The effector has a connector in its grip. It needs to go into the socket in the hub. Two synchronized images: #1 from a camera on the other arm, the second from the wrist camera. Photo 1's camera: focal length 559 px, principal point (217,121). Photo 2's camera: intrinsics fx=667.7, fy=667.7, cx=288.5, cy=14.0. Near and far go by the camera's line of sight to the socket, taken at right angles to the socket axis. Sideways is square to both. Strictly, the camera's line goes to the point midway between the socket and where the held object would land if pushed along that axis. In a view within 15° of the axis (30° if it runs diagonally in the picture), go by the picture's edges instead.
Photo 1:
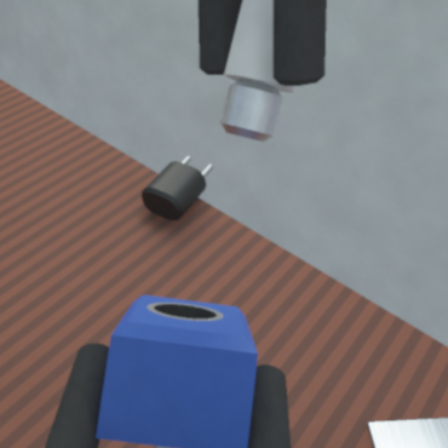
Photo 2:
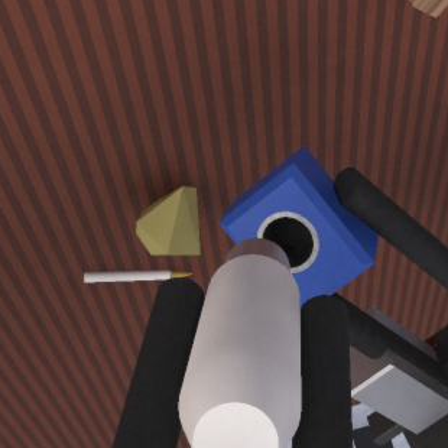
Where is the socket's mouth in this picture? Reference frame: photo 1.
(185,311)
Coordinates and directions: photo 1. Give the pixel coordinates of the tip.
(244,137)
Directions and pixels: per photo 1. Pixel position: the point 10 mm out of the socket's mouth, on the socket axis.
(191,266)
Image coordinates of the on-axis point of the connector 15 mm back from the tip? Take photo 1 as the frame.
(259,79)
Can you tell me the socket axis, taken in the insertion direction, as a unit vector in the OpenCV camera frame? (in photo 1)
[-0.13, 0.98, -0.14]
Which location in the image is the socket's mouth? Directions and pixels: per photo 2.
(287,242)
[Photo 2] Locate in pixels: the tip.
(257,265)
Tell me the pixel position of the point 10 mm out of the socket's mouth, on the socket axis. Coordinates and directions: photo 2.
(280,258)
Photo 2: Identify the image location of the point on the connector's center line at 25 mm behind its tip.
(249,332)
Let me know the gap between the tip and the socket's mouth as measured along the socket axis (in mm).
42.1
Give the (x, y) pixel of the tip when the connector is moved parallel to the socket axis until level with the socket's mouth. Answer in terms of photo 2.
(291,197)
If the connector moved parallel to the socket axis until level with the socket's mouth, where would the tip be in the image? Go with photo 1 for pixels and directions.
(224,308)
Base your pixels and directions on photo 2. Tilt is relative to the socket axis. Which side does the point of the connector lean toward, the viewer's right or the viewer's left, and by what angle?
The viewer's left, 9°
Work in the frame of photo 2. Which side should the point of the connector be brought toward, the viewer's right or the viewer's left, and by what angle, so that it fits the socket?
The viewer's right, 9°
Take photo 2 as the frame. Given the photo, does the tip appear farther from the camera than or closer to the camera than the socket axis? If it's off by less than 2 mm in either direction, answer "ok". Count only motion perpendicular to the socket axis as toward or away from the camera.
closer
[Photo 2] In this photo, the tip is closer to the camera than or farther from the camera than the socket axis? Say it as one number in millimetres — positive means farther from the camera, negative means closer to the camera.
-12.1
